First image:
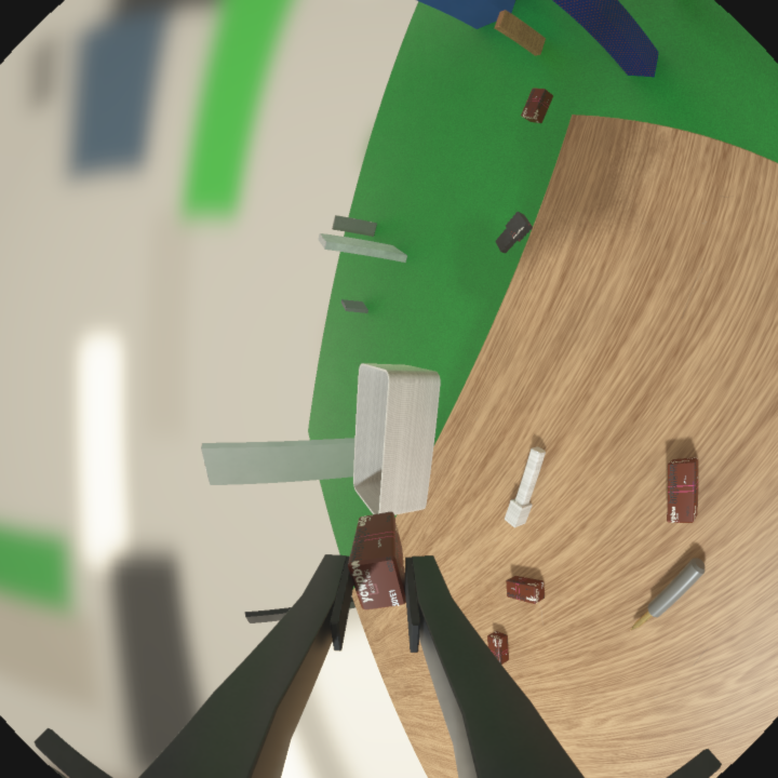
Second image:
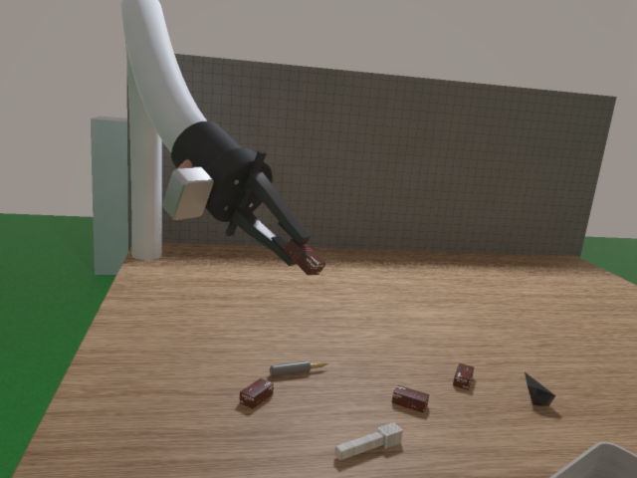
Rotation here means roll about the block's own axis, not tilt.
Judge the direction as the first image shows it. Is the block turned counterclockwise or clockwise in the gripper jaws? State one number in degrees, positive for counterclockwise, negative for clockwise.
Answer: 12
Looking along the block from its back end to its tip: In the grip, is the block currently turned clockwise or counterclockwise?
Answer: Counterclockwise
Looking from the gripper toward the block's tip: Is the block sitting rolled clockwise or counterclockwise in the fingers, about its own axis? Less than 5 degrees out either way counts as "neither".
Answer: Counterclockwise
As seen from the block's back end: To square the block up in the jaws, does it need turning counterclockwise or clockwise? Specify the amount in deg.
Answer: Clockwise, 12 degrees
